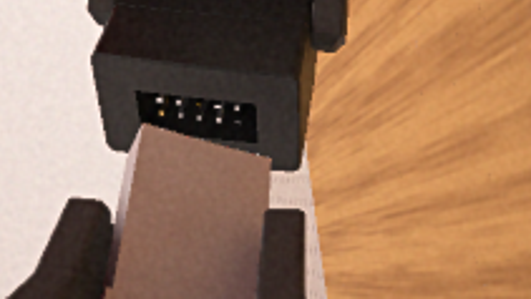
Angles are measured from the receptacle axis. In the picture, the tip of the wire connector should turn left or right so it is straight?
right
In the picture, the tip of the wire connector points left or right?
left
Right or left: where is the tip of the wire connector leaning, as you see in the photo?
left
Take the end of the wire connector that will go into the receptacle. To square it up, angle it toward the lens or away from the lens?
Away from the lens
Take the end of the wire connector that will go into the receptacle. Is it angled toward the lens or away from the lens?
Toward the lens
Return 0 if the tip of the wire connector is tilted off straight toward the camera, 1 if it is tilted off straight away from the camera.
0
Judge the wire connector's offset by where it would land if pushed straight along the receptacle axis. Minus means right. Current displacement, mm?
-1.8 mm
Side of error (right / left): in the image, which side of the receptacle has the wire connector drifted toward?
Right
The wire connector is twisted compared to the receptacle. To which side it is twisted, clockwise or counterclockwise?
Clockwise
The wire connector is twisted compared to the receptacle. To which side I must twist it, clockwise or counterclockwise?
Counterclockwise
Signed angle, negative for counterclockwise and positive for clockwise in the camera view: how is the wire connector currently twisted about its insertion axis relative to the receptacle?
22°
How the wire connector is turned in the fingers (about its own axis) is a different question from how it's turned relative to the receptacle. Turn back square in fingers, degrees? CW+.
-22°
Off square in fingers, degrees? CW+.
+22°
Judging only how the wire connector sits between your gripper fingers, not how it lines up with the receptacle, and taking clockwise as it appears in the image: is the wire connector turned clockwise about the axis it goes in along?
Yes
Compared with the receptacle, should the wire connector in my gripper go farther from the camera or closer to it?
It should go farther from the camera.
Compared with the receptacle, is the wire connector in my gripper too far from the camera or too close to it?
It's too close to the camera.
